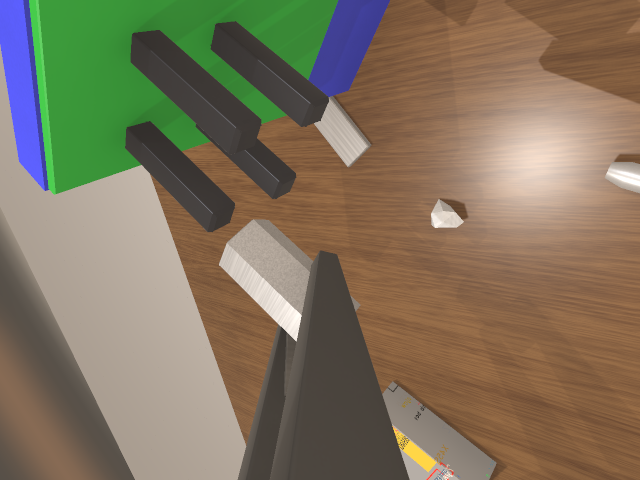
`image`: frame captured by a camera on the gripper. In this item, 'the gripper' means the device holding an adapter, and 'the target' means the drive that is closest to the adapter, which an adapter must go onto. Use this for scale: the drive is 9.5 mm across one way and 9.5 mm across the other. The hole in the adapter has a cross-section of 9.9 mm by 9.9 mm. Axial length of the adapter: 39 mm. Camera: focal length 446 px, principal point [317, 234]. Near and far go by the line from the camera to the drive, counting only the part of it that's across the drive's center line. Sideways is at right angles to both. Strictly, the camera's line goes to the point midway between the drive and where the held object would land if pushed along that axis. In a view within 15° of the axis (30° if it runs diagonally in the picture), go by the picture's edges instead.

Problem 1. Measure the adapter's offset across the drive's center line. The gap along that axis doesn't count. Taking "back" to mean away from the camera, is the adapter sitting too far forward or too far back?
too far forward

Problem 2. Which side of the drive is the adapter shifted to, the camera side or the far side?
The camera side, 3.9 mm.

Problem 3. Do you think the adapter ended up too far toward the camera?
Yes
